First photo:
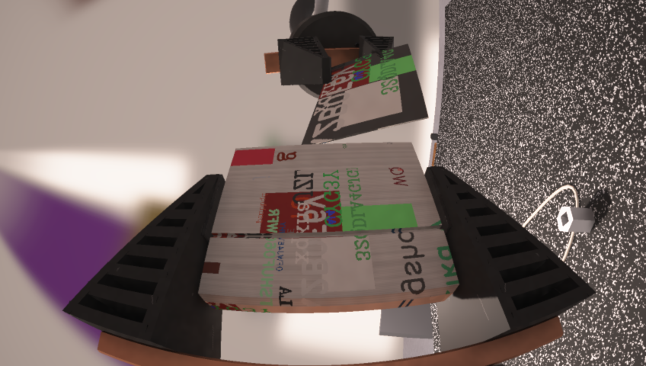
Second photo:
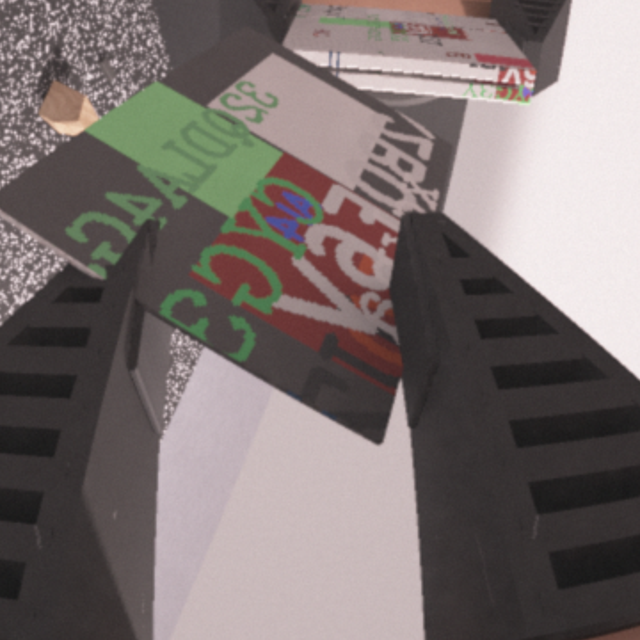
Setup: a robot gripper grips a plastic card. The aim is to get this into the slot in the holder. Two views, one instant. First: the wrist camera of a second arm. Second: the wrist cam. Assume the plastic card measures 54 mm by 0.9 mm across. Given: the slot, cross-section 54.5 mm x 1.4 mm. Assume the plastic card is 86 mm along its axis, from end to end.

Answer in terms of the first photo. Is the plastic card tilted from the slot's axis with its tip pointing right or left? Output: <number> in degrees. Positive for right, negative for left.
-11

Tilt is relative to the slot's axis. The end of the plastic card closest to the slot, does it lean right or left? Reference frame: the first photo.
It leans left.

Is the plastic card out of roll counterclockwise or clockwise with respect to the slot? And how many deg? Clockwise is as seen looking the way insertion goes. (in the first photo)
24° clockwise

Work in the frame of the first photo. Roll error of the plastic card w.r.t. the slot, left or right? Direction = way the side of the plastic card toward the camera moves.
Left
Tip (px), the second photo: [349, 84]
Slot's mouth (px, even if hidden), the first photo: [324, 153]
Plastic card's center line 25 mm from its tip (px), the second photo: [319, 123]
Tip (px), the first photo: [360, 133]

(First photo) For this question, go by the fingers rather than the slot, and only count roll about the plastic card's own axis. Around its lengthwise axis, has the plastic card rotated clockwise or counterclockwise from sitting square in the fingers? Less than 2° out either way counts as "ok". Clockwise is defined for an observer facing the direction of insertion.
Clockwise
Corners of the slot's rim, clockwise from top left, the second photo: [300, 64], [515, 83], [514, 88], [299, 70]
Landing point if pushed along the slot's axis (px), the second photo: [350, 70]
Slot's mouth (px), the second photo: [409, 75]
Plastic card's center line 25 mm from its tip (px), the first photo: [363, 101]
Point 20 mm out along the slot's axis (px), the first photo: [322, 121]
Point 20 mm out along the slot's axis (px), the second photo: [414, 104]

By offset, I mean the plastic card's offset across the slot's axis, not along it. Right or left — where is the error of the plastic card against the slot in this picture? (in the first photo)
Right

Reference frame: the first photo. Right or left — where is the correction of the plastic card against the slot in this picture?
Left
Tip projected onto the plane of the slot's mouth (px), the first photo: [363, 151]
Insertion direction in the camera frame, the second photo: [0.14, -0.54, 0.83]
